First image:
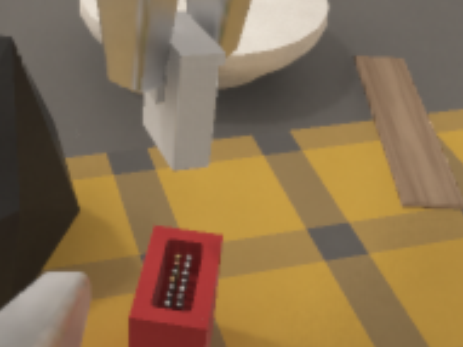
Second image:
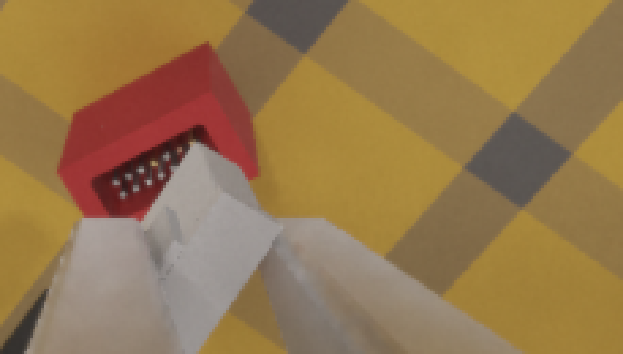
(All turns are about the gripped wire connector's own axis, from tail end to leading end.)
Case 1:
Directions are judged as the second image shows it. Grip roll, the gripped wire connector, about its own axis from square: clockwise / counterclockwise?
Clockwise

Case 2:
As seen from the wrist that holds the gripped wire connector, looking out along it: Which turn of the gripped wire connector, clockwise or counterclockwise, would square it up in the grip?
Counterclockwise

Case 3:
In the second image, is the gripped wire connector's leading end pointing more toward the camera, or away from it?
Away
